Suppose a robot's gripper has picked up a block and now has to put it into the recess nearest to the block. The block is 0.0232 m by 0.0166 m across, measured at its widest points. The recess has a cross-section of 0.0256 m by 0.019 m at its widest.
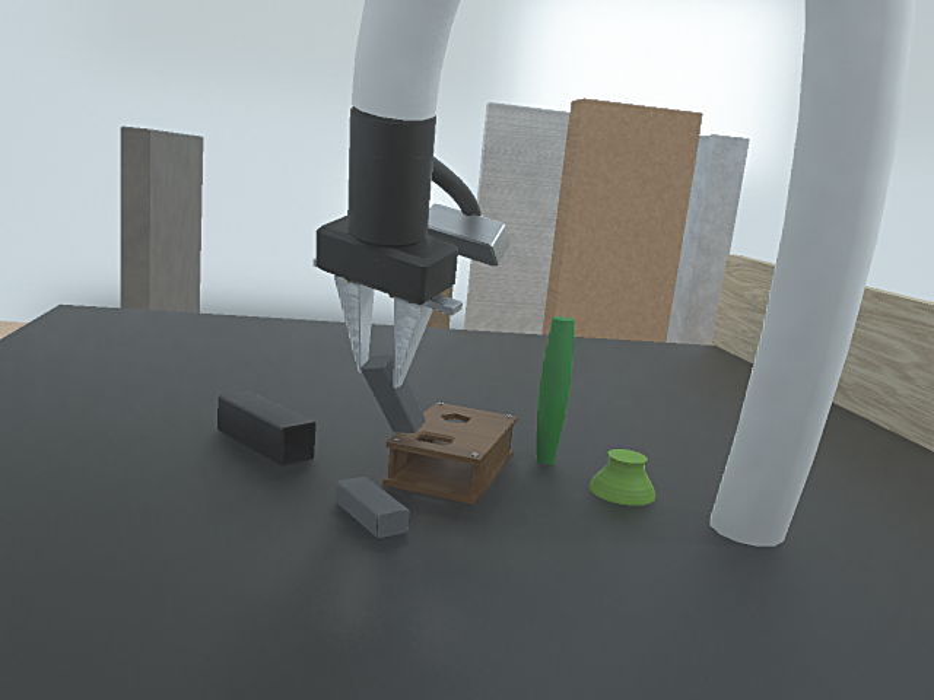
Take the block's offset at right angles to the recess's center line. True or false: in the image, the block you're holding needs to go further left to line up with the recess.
False
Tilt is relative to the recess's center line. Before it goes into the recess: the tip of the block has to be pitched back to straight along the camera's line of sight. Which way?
Toward the lens
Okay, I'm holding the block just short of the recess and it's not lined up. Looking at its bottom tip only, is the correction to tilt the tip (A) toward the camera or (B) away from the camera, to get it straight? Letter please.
A
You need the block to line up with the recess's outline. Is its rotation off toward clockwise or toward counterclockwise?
It's off toward clockwise.
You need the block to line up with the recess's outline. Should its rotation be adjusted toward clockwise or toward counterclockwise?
It should be adjusted toward counterclockwise.
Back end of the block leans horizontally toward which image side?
Left
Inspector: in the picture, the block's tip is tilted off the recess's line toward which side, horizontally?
Right
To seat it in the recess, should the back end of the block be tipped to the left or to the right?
right
